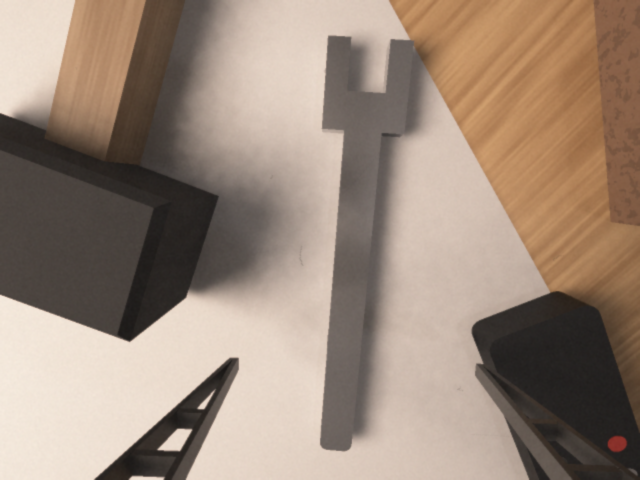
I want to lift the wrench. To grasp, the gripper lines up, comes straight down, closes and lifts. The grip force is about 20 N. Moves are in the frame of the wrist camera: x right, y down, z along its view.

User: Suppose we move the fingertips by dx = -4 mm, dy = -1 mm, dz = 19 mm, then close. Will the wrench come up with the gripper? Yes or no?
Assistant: Yes

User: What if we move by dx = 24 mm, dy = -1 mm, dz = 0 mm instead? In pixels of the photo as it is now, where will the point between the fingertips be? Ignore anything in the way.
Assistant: (419, 364)

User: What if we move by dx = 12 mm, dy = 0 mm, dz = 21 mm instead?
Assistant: (377, 348)
